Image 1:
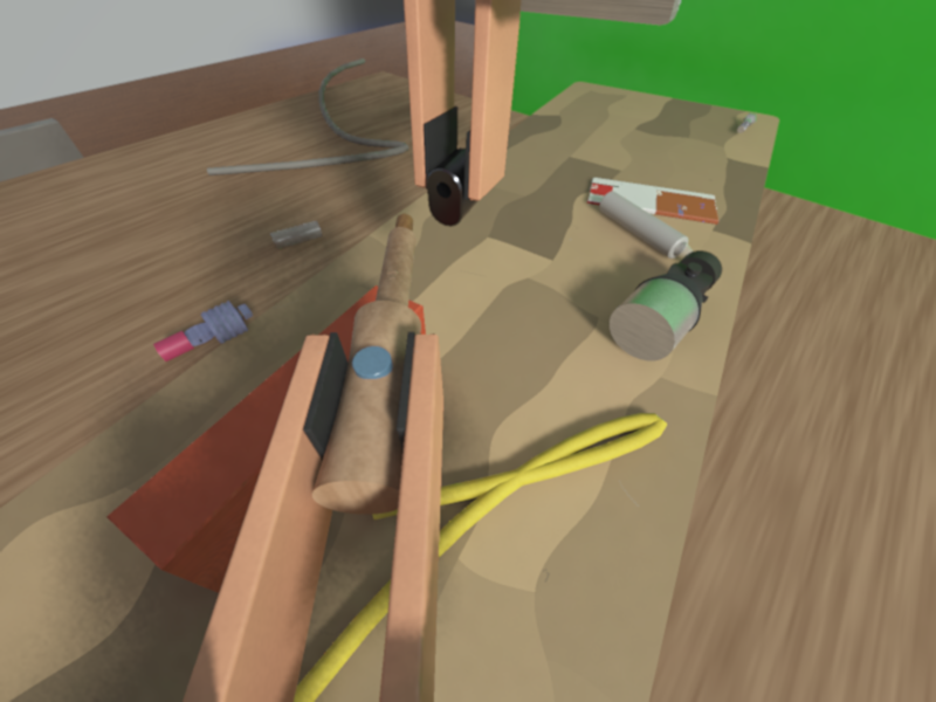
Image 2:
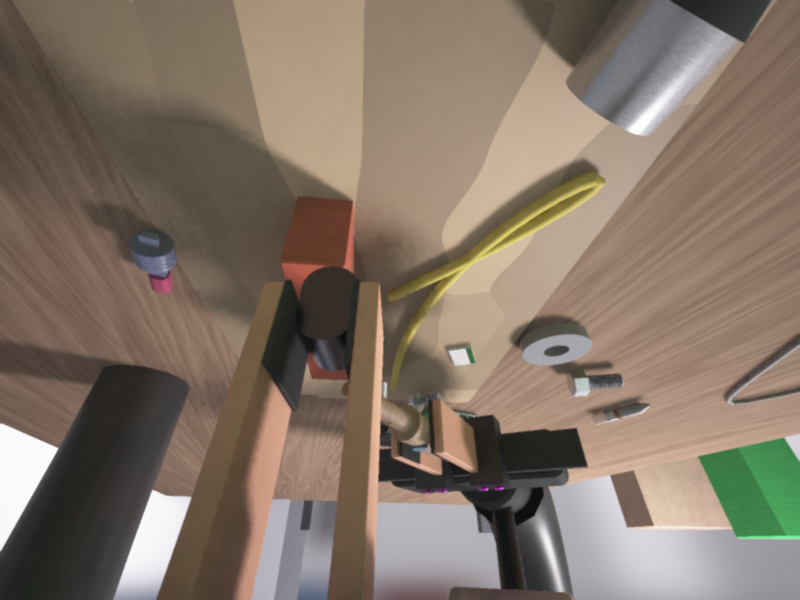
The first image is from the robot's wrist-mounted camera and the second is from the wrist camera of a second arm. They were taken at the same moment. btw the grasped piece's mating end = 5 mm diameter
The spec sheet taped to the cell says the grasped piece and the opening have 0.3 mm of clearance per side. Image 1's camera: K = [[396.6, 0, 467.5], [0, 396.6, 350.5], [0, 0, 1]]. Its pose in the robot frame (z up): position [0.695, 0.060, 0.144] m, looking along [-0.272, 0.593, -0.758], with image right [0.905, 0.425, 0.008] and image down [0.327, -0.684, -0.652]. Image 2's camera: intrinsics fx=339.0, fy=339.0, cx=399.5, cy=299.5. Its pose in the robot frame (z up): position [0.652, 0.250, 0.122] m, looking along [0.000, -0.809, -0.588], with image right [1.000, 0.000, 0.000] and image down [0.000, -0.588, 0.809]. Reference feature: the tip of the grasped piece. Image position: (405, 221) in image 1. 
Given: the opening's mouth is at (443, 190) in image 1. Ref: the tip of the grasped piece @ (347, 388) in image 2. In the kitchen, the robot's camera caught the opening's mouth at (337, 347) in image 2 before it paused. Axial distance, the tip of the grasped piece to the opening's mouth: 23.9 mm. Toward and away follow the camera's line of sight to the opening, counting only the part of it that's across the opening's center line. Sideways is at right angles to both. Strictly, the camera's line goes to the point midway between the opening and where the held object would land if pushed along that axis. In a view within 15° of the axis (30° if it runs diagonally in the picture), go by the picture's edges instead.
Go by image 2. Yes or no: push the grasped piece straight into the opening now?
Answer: No. Swing the grasped piece's rear end 24 degrees to the left and 11 degrees further from the camera, pivoting on its tip. Move the grasped piece 1.0 mm to the right and 1.9 mm further from the camera. Then slide it straight in.
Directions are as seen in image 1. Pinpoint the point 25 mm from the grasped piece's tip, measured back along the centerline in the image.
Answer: (396, 276)
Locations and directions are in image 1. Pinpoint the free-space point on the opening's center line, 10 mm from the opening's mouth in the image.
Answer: (429, 204)
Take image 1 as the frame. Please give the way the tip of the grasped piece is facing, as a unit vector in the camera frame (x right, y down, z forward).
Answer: [-0.01, -0.76, 0.65]
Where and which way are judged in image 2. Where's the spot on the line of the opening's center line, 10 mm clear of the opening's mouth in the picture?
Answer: (343, 363)
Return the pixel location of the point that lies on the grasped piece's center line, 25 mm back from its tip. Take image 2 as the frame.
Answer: (384, 410)
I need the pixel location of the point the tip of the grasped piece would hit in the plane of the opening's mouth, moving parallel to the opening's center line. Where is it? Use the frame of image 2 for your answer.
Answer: (336, 355)
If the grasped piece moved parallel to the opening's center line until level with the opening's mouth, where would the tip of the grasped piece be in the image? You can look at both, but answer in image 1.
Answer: (443, 183)
